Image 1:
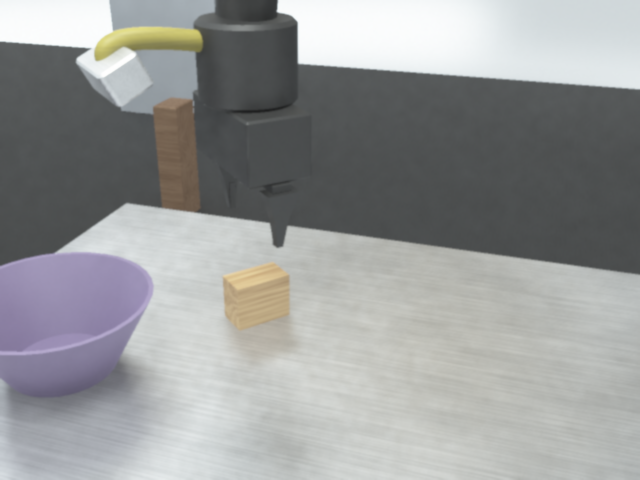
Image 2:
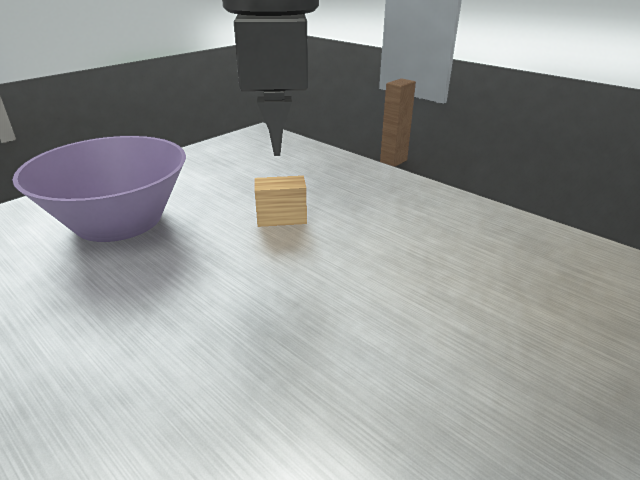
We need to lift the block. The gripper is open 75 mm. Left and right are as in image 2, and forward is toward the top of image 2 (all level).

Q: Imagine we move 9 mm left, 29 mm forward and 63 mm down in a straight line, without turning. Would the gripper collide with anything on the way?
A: Yes
